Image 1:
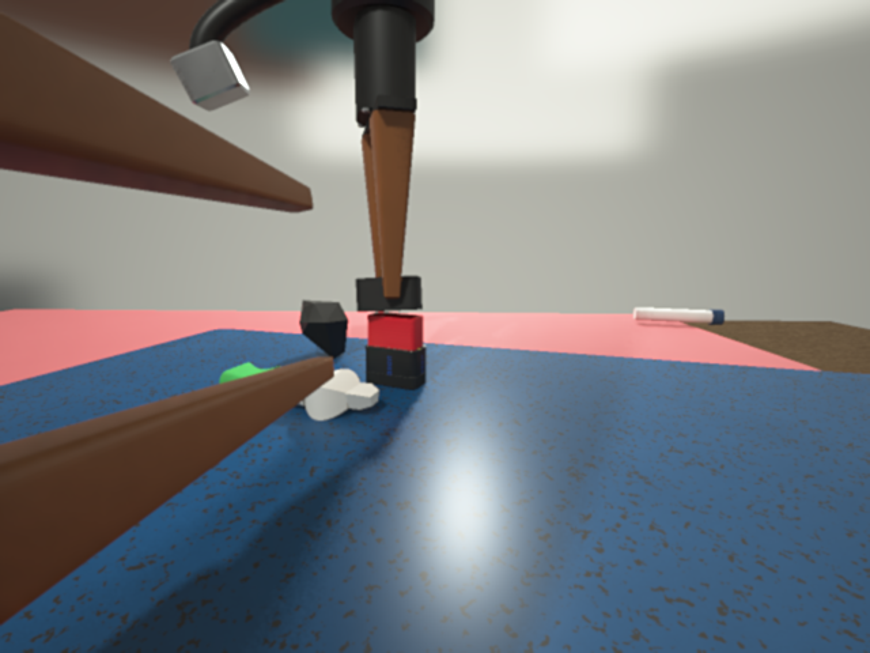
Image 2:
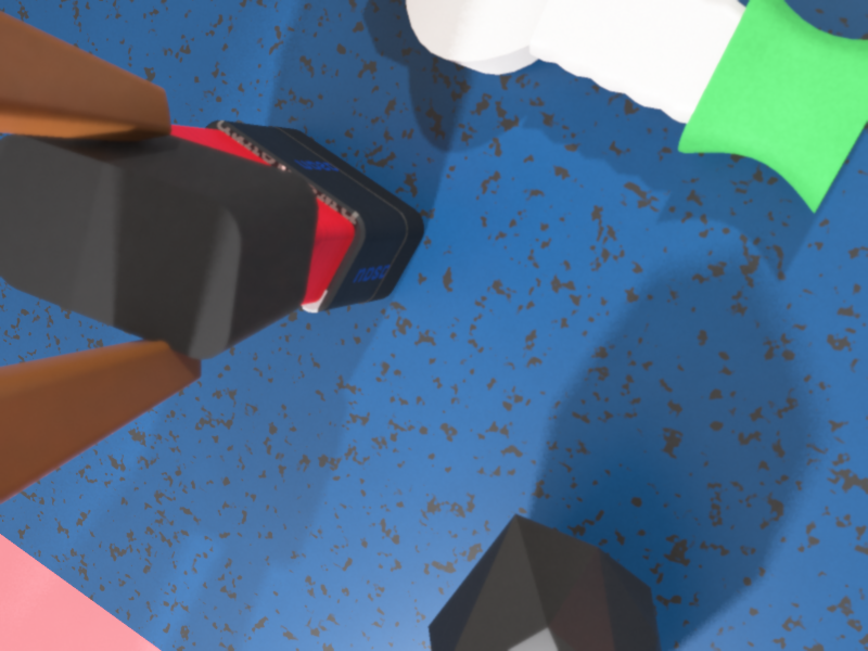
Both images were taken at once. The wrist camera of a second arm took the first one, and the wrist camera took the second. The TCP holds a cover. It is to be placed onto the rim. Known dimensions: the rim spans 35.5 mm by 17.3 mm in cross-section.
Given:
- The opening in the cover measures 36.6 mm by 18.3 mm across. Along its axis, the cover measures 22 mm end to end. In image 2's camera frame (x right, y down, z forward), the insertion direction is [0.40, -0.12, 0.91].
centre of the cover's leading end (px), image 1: (390, 310)
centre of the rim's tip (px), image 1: (395, 315)
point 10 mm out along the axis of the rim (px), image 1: (395, 300)
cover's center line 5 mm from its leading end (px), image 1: (389, 303)
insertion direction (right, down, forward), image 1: [-0.01, 0.98, 0.20]
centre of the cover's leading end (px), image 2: (198, 216)
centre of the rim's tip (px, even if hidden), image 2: (193, 217)
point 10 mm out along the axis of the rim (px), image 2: (153, 218)
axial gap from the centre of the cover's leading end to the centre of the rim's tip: 3.2 mm
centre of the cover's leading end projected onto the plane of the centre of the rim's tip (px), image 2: (211, 216)
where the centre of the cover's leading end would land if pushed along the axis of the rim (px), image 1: (390, 315)
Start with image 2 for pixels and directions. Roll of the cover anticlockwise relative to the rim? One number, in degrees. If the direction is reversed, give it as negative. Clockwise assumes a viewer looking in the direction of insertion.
15
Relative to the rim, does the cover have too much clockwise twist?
No.
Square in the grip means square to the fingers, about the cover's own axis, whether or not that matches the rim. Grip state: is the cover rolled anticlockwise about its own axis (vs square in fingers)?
no
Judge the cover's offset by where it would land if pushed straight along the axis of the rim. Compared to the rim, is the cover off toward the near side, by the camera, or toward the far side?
Toward the near side, 3.4 mm.
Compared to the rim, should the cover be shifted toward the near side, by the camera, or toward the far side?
Toward the far side, 3.4 mm.
